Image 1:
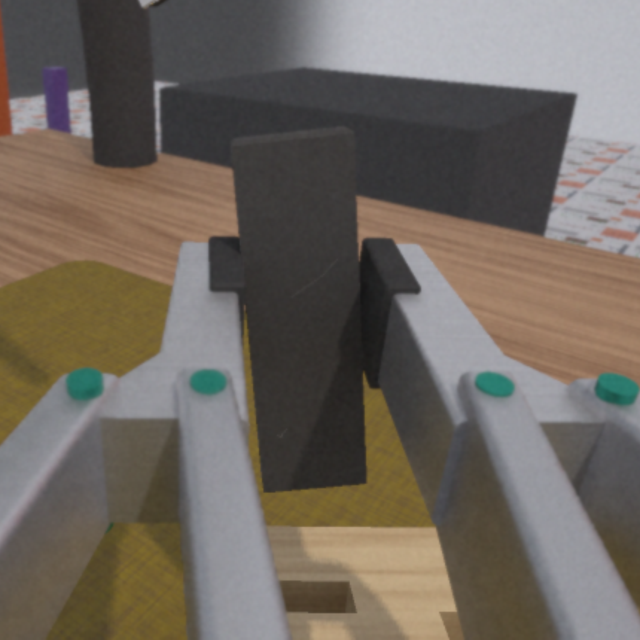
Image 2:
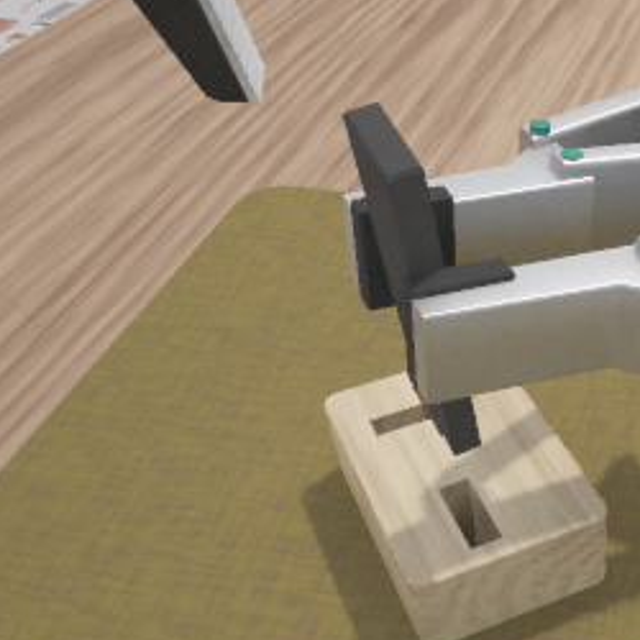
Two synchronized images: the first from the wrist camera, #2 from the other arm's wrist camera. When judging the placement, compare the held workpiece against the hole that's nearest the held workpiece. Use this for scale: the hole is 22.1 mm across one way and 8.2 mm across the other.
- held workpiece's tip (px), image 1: [312, 481]
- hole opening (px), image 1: [302, 596]
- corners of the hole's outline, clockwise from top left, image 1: [249, 580], [349, 581], [357, 613], [252, 612]
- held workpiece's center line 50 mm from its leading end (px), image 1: [296, 238]
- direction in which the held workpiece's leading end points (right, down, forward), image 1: [0.11, 0.94, 0.31]
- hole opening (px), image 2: [469, 512]
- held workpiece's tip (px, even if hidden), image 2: [450, 420]
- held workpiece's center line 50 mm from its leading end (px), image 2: [404, 234]
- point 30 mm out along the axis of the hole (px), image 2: [456, 420]
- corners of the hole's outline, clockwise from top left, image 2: [437, 488], [468, 478], [502, 537], [470, 549]
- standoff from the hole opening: 0.030 m
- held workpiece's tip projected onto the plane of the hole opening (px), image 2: [464, 513]
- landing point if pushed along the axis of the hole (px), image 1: [301, 591]

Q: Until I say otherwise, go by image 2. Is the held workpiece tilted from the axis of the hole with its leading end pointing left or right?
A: right

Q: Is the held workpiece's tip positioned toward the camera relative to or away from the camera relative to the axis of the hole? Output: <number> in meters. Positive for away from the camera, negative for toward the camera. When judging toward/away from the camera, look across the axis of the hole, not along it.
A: 0.000

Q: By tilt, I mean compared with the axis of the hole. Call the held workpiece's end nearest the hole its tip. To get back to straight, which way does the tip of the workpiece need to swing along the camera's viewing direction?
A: Toward the camera

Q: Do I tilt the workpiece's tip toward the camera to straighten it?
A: Yes.
